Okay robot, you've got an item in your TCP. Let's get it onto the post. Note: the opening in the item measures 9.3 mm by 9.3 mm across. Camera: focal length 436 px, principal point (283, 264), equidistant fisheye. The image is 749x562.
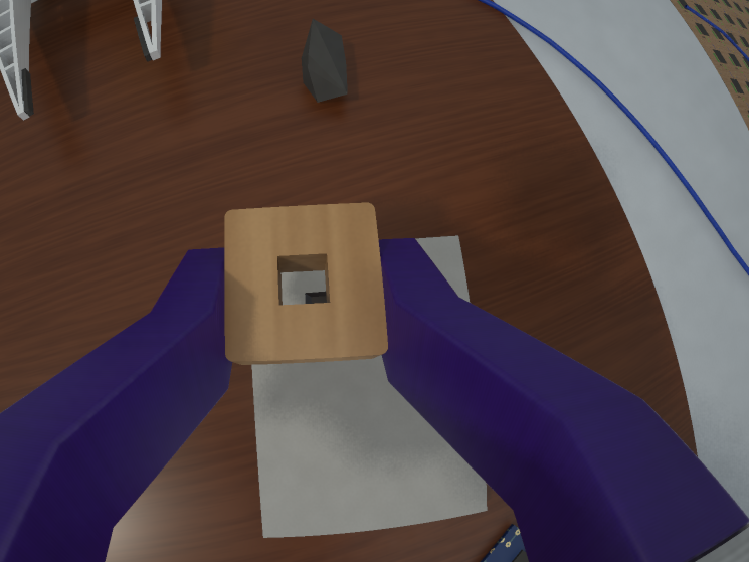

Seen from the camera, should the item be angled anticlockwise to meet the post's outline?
Yes

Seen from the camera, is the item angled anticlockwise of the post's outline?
No

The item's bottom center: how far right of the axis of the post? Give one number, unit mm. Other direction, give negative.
-3.5

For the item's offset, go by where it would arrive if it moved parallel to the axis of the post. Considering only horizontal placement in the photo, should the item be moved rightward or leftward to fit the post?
It should be moved rightward.

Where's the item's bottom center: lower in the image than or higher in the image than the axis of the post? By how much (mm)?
lower, 0.2 mm

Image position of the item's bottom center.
(303, 292)

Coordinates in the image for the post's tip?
(318, 303)

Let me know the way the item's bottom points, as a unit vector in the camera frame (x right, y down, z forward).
[0.06, 0.28, 0.96]

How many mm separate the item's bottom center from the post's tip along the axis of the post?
Hard to tell when looking along the axis: roughly 9 to 20 mm. A side view would settle it.

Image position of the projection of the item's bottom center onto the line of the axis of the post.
(320, 291)

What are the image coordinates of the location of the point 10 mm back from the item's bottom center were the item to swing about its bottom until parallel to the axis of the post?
(303, 281)

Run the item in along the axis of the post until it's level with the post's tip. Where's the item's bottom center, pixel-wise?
(304, 304)
